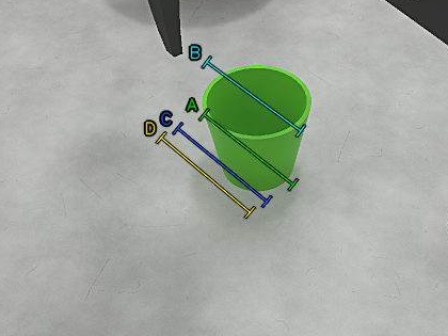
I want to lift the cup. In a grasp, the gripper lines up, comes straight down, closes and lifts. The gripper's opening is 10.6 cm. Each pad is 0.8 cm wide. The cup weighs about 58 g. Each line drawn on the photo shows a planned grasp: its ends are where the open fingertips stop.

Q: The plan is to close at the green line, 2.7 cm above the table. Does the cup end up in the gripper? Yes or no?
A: Yes
